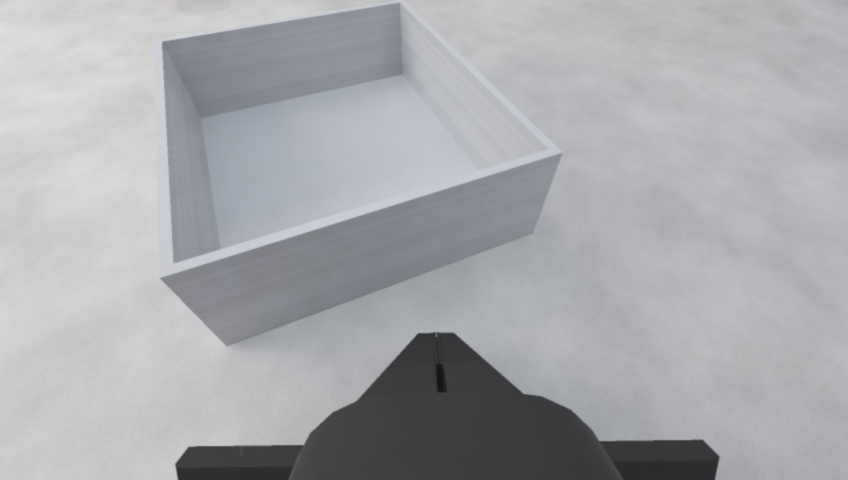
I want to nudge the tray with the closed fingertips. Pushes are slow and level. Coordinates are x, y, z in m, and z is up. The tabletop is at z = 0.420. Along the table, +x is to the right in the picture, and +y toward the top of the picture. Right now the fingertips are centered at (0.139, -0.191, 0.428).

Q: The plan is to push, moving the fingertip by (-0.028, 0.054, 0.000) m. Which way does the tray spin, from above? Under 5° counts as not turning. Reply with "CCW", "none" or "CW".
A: none

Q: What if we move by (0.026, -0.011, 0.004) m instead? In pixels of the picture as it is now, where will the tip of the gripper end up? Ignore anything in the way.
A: (507, 375)

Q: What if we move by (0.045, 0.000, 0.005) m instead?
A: (555, 346)
